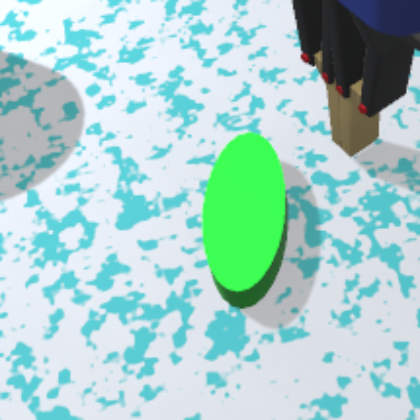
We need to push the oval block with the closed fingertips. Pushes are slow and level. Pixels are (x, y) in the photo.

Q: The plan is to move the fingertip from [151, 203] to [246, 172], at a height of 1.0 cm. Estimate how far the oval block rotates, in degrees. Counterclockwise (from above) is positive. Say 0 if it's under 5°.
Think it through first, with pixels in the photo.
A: In the photo, it goes mostly right.
The center of mass is at [246, 216].
The push's line passes above the center of mass.
Pushing right, above the center of mass, turns it clockwise.
Answer: -32
